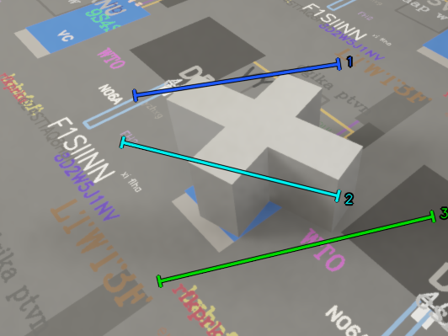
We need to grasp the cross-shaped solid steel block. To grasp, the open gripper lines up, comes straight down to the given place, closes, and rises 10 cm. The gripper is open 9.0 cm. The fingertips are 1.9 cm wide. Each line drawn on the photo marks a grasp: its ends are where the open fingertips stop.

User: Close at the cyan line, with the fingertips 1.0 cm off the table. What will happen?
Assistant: A finger hits the cross-shaped solid steel block on the way in.
